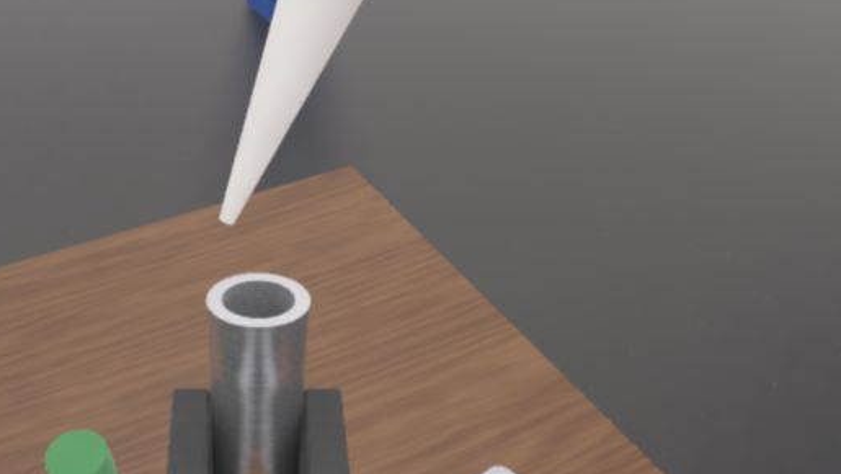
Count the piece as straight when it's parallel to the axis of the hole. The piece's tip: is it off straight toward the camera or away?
Toward, by 6°.
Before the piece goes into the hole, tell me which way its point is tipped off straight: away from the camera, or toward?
Toward
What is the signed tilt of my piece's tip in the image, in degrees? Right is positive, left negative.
-23°
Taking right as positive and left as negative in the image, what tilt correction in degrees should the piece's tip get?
23°
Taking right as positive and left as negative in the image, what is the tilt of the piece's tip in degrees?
-23°
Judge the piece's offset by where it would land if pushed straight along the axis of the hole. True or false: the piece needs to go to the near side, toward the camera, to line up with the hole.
True
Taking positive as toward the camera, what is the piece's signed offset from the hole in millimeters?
-3.1 mm
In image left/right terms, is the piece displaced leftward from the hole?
Yes
